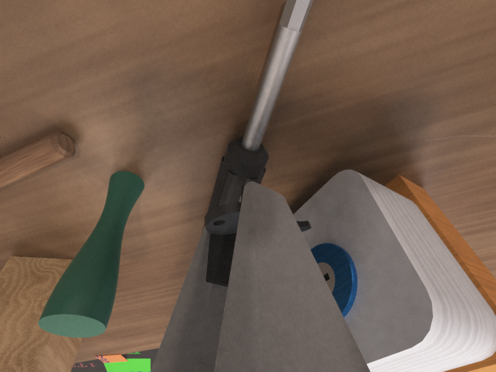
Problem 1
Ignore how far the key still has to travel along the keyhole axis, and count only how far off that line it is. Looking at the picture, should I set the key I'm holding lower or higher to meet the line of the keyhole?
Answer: lower
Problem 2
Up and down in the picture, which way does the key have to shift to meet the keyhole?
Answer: Down
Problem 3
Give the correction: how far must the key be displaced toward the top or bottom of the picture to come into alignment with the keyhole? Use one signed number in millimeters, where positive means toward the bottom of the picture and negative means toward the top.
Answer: +20 mm
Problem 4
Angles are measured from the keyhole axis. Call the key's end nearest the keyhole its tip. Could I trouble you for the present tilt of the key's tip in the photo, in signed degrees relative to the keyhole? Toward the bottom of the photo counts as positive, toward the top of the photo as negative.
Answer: -11.2°
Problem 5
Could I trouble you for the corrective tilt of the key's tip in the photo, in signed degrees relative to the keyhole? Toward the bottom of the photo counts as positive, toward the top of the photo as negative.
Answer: +11.2°
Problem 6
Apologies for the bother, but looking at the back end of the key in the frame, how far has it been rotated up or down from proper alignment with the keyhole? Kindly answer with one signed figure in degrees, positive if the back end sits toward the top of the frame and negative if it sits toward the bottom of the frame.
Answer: -11.2°
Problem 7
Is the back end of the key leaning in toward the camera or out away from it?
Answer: toward
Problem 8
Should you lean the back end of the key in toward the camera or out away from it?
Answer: away
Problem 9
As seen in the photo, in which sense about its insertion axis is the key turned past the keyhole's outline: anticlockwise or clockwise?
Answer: clockwise
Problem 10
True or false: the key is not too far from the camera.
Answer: False
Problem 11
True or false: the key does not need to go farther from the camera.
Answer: True
